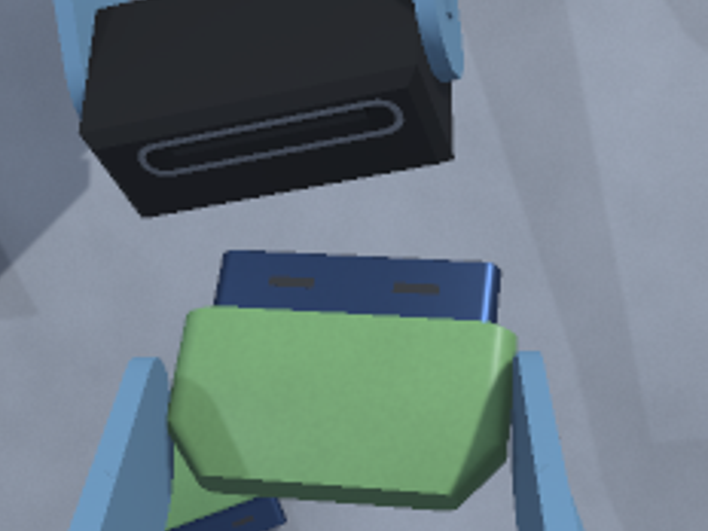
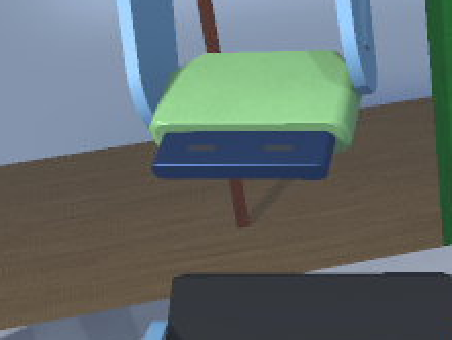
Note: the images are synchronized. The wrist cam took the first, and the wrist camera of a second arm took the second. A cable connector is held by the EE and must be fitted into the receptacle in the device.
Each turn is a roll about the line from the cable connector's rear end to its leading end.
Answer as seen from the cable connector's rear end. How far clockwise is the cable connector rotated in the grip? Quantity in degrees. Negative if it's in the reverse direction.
-6
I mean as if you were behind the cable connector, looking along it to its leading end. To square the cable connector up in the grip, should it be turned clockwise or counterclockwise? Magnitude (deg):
6 deg clockwise
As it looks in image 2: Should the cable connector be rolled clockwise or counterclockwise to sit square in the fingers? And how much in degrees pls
6 deg counterclockwise
